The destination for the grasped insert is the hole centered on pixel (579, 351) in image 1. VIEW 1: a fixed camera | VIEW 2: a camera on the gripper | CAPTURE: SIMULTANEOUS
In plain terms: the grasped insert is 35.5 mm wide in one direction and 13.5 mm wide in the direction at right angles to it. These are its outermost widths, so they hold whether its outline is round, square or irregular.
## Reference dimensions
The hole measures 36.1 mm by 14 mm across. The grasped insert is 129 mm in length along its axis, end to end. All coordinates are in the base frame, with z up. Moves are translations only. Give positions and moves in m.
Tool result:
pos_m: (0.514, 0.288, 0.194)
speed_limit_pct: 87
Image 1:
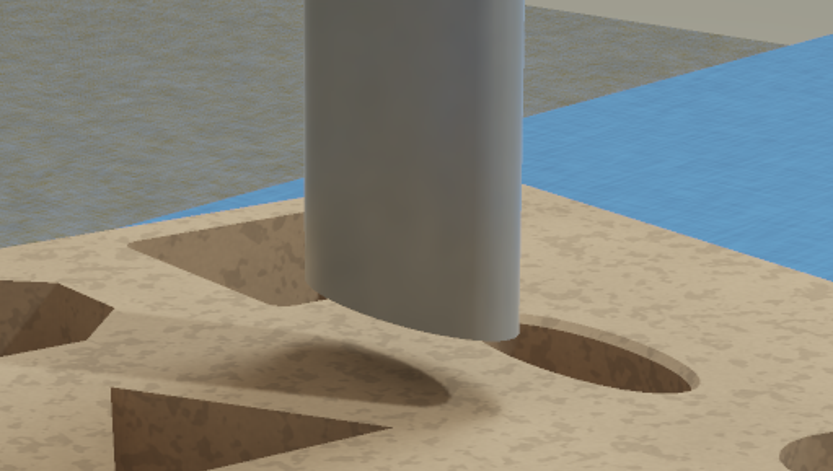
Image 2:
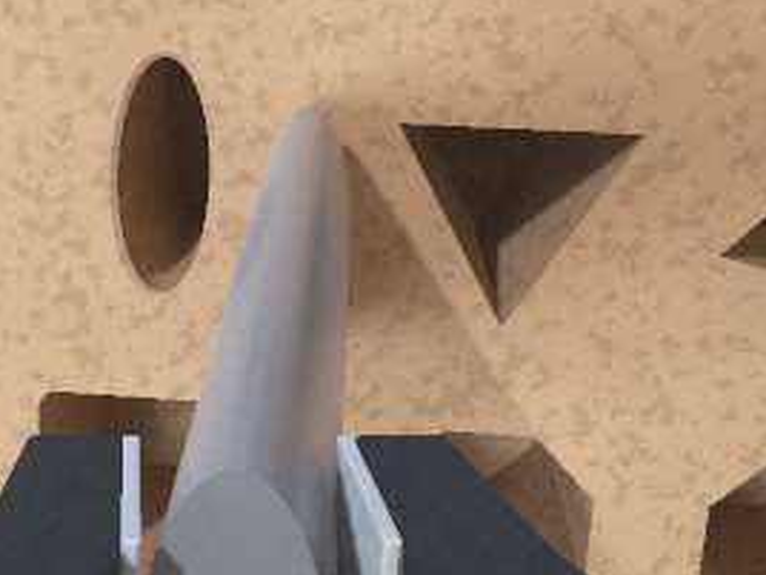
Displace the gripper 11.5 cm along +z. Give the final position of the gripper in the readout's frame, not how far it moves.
(0.514, 0.288, 0.309)
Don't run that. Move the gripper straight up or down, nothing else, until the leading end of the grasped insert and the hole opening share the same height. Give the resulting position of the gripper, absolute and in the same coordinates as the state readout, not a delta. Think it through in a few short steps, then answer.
Now at (0.514, 0.288, 0.194)
Move by (0.000, 0.000, -0.008)
x: 0.514 + 0.000 = 0.514
y: 0.288 + 0.000 = 0.288
z: 0.194 - 0.008 = 0.186
So: (0.514, 0.288, 0.186)
